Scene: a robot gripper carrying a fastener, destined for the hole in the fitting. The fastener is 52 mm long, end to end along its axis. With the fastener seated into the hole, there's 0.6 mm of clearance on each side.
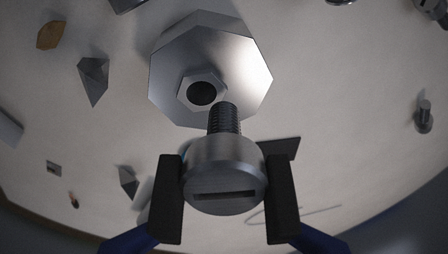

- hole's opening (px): (201, 93)
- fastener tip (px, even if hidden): (223, 113)
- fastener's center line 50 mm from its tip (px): (223, 191)
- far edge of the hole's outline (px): (202, 105)
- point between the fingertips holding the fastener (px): (223, 166)
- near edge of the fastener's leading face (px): (223, 101)
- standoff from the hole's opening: 14 mm
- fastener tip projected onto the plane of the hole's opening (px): (221, 97)
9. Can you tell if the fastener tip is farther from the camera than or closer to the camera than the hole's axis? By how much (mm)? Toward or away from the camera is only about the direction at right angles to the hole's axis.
farther, 4 mm
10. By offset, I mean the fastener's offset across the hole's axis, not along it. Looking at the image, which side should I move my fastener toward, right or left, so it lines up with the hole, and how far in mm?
Left, 11 mm
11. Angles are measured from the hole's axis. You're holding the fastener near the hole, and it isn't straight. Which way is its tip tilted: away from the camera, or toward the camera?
away
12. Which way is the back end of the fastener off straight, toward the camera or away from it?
Toward the camera, by 11°.
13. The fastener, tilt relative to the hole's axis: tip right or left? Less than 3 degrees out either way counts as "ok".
right
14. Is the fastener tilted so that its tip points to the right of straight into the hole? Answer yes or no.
yes
